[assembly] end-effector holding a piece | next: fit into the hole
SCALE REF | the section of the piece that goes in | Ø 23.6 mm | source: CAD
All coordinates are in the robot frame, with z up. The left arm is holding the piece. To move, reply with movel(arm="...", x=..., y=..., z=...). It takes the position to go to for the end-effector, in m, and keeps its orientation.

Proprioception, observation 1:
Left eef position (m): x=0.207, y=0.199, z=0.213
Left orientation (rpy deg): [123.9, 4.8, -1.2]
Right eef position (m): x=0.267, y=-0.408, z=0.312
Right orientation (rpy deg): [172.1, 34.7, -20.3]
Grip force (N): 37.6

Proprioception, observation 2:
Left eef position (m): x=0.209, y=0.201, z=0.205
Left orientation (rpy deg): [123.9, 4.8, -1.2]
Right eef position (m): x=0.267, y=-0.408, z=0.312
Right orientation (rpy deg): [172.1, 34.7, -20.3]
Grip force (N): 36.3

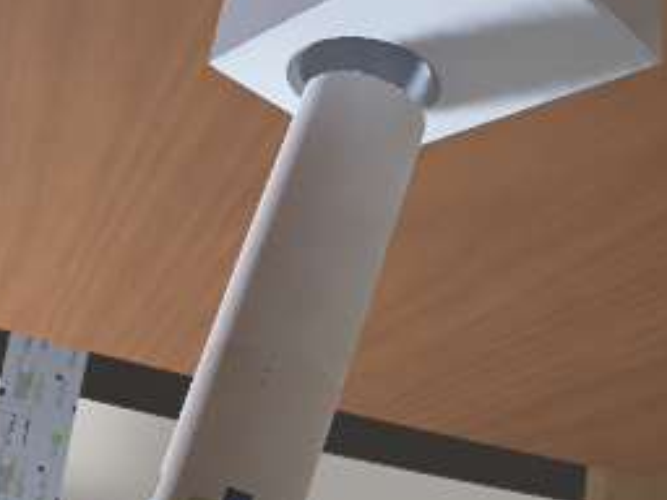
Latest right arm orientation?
[172.1, 34.7, -20.3]
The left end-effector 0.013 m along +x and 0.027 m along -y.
movel(arm="left", x=0.222, y=0.174, z=0.205)
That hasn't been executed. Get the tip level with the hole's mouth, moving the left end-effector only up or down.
movel(arm="left", x=0.209, y=0.201, z=0.201)
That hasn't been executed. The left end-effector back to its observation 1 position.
movel(arm="left", x=0.207, y=0.199, z=0.213)
